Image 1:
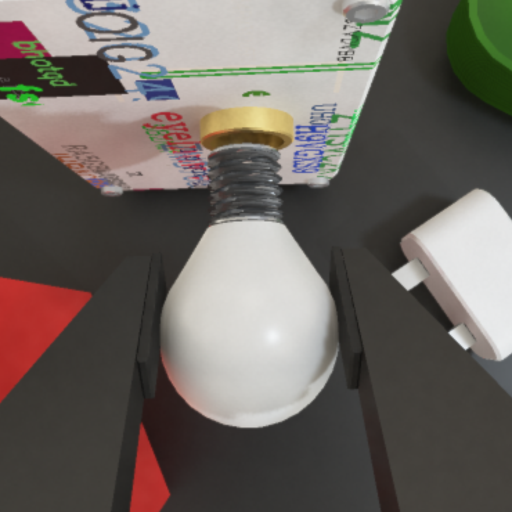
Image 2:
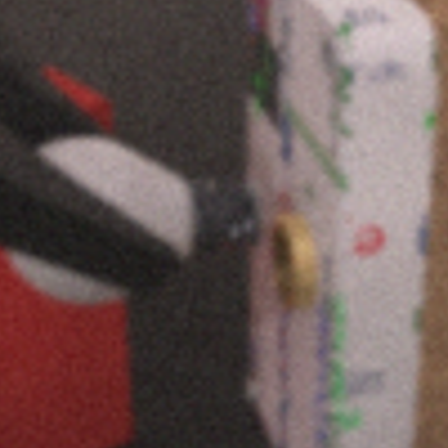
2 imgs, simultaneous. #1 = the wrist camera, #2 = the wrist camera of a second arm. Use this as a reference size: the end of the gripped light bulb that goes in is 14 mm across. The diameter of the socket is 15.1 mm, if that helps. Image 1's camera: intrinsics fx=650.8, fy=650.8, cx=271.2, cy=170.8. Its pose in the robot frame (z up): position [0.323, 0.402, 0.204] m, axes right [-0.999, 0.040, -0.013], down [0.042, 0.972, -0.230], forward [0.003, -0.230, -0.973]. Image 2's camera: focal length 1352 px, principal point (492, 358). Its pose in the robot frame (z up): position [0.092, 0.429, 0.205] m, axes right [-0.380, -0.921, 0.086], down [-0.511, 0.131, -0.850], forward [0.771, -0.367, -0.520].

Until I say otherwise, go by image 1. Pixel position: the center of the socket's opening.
(247, 143)
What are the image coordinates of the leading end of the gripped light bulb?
(243, 154)
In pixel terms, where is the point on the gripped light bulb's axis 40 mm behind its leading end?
(251, 380)
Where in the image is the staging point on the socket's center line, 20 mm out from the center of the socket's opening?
(250, 240)
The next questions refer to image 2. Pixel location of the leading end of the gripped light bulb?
(255, 211)
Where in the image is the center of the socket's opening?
(282, 263)
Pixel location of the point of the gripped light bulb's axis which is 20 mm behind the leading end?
(152, 217)
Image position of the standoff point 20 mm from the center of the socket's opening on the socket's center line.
(183, 274)
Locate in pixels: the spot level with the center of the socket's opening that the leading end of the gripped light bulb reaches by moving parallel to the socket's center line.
(282, 209)
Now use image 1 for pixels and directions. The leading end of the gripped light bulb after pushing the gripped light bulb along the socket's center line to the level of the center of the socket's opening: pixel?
(243, 125)
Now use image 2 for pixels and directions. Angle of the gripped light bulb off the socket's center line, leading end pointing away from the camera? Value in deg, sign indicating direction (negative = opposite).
+1
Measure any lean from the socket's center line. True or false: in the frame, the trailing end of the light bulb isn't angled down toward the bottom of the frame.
True
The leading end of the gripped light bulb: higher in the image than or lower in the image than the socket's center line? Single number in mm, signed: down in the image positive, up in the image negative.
-10.7
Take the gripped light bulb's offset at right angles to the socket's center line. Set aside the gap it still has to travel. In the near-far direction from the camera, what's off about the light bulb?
It's too near the camera.
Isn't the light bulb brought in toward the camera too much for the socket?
Yes
